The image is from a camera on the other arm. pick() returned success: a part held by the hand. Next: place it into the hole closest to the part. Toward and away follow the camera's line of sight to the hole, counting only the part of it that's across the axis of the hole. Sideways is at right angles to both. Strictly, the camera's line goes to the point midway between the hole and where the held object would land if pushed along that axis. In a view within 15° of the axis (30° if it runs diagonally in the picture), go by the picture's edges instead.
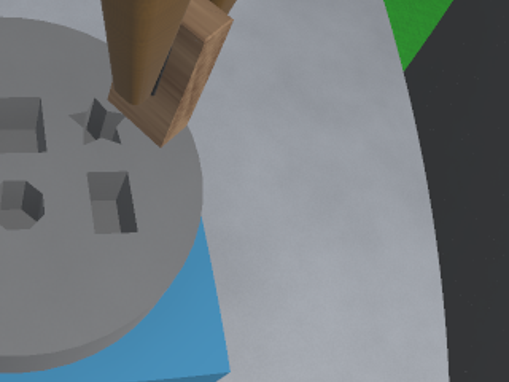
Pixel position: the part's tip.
x=146, y=113

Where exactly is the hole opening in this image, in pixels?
x=111, y=201

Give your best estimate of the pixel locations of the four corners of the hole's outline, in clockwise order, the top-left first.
x=86, y=172, x=127, y=171, x=137, y=232, x=94, y=234

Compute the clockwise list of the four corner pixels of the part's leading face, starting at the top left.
x=106, y=100, x=133, y=80, x=186, y=126, x=160, y=149

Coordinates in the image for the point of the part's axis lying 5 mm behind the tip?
x=151, y=101

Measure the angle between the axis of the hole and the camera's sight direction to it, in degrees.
31

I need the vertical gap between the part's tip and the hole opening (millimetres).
44

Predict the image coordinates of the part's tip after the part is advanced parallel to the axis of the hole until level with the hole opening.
x=112, y=202

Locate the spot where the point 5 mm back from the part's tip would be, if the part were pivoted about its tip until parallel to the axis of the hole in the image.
x=151, y=100

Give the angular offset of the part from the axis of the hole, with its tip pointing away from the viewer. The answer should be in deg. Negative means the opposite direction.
2

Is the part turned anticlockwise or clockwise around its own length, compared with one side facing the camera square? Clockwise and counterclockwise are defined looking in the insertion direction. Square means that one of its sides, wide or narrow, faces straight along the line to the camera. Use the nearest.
Clockwise

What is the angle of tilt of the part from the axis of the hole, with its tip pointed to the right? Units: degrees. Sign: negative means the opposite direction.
0

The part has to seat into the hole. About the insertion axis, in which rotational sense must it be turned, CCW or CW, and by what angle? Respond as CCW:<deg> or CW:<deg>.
CW:38

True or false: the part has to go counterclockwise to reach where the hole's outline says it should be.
False.

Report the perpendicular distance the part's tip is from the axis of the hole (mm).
0
